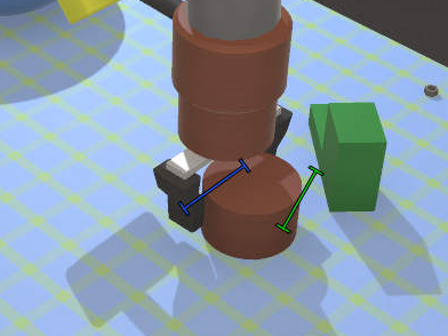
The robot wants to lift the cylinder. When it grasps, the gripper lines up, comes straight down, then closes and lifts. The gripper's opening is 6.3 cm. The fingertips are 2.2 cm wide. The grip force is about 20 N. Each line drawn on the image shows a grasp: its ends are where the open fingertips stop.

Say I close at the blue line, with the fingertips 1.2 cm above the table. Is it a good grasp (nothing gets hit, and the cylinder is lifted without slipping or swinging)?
No.
